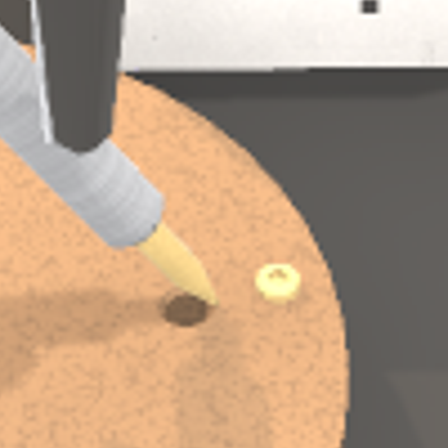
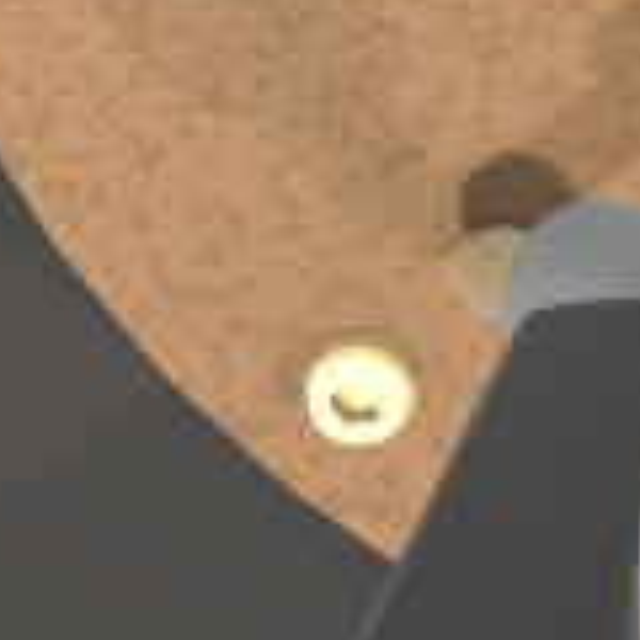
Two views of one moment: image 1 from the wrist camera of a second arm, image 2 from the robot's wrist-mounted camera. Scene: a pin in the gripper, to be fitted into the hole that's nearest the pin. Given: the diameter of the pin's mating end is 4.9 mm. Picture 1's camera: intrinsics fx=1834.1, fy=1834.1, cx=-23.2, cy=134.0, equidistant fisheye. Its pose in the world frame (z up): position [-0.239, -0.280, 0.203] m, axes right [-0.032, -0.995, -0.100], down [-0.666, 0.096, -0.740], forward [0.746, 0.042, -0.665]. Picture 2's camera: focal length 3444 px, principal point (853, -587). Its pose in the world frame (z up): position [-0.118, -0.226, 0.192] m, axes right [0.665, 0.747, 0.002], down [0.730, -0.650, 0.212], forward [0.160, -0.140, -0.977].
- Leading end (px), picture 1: (216, 303)
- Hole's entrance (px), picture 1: (186, 305)
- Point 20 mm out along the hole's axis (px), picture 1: (183, 202)
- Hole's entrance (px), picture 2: (509, 216)
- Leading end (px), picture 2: (448, 259)
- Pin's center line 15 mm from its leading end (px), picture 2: (556, 288)
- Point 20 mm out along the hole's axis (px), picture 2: (471, 392)
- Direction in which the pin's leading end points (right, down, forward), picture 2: [-0.48, 0.11, 0.87]
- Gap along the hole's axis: 0.000 m
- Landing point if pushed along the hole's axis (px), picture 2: (449, 256)
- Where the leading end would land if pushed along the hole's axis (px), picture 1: (216, 305)
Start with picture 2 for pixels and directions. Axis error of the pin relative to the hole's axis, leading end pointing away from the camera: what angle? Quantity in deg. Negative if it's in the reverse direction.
26
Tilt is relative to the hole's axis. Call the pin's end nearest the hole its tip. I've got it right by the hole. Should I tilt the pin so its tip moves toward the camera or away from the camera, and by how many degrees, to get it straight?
Tip toward the camera, 26°
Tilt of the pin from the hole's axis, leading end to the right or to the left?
Left
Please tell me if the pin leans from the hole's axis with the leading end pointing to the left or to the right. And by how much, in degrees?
Left, 23°
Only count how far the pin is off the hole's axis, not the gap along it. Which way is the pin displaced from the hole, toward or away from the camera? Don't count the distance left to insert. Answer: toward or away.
away
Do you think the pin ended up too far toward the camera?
No
